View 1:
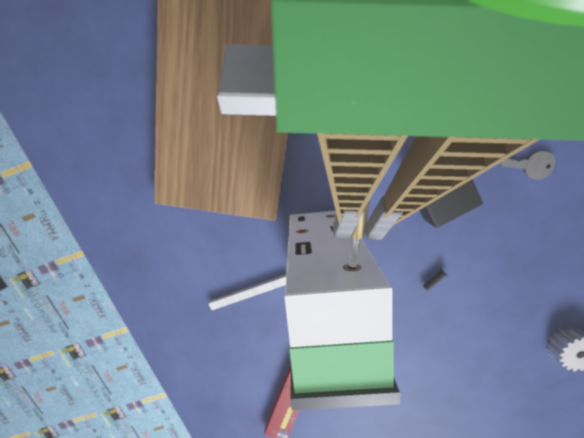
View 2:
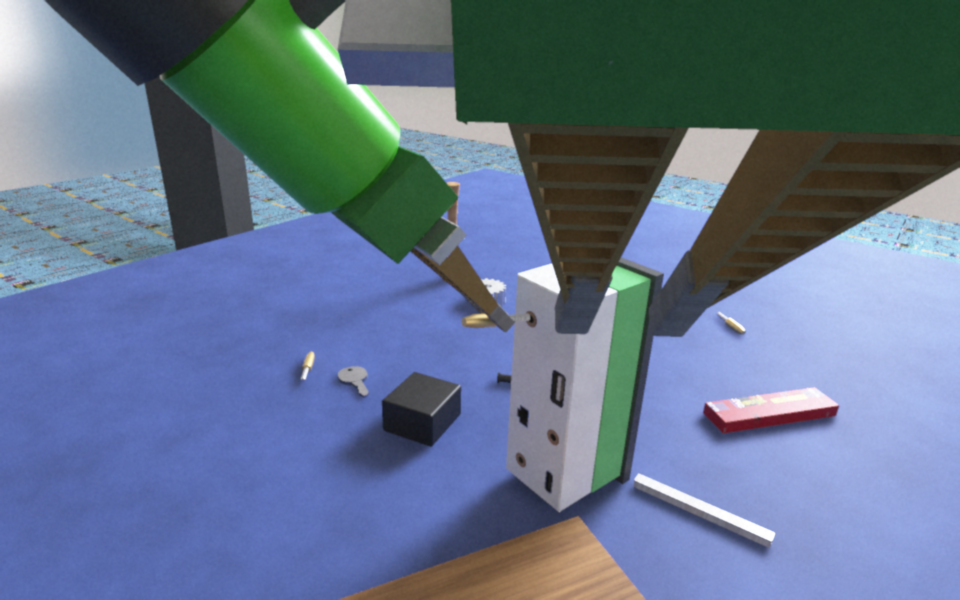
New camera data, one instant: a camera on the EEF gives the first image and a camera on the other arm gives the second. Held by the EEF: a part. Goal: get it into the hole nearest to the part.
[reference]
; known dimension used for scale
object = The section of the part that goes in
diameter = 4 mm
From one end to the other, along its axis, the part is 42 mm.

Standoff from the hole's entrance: 1.7 mm
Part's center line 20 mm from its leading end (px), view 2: (499, 319)
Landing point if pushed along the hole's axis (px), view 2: (531, 316)
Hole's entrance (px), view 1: (352, 267)
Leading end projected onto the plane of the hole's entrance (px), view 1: (352, 268)
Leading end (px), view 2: (528, 317)
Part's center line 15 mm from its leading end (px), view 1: (356, 240)
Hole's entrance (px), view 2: (530, 319)
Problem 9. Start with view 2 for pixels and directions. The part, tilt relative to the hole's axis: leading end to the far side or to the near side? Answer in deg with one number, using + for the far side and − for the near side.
-1
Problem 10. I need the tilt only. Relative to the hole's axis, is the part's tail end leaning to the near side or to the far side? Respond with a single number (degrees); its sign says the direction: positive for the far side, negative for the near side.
1
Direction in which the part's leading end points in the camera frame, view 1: [-0.02, 0.90, 0.43]
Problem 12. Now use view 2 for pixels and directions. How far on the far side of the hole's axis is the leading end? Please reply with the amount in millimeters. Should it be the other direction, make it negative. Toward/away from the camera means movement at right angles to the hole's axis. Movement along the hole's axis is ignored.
-0.9
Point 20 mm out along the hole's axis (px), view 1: (350, 231)
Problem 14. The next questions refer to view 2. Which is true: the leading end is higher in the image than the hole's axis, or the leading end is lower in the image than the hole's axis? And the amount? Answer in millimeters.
Higher, 1.5 mm
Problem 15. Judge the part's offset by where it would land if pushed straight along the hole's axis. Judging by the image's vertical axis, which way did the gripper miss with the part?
Up
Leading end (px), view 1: (352, 265)
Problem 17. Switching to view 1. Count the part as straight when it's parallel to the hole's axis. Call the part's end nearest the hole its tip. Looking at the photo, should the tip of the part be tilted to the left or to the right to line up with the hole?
To the right.
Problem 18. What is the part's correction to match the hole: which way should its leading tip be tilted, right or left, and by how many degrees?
Right, 8 degrees
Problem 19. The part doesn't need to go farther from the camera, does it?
Yes, it does.
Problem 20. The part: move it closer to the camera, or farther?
Farther
